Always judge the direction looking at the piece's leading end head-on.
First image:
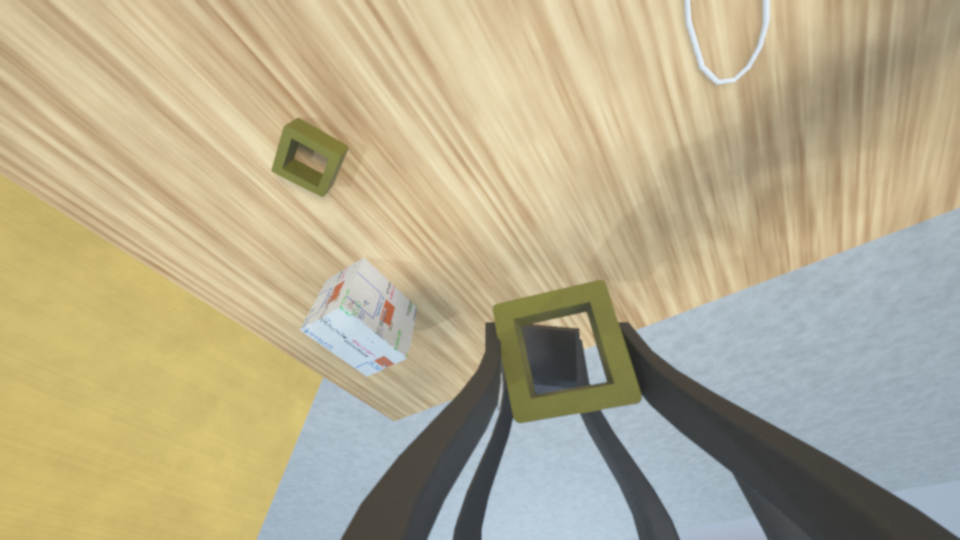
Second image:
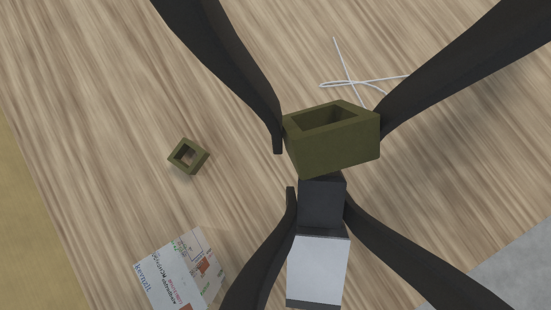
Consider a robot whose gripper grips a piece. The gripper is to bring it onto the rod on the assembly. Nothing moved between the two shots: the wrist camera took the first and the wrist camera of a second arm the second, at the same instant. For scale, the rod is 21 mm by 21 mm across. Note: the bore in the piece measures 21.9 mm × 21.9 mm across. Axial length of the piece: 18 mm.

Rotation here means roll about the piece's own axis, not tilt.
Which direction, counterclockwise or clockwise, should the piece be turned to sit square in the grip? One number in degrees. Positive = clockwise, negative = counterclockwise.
-11
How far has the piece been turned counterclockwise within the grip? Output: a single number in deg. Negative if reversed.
-11
